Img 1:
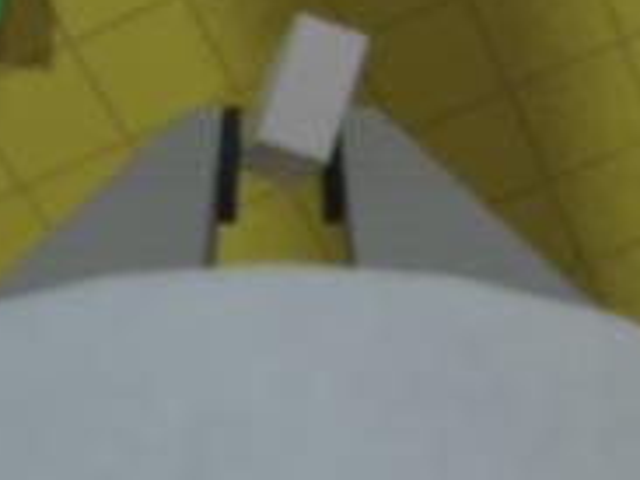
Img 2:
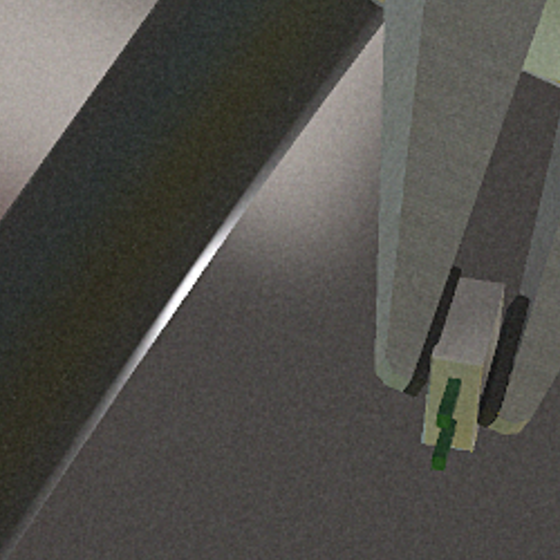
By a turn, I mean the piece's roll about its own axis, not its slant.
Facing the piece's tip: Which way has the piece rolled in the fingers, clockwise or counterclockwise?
Counterclockwise

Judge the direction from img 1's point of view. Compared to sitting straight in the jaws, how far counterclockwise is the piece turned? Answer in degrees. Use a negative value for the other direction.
-18

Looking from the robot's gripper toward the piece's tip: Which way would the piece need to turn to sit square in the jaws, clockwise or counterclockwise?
Counterclockwise

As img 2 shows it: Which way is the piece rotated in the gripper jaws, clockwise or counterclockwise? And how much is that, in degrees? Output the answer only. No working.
Counterclockwise, 18 degrees
